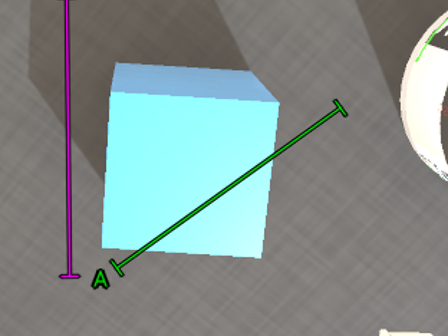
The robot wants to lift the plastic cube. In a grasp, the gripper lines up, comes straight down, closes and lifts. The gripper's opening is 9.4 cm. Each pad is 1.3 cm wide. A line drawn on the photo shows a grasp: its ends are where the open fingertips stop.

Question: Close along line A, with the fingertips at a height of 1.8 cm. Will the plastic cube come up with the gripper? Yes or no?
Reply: No
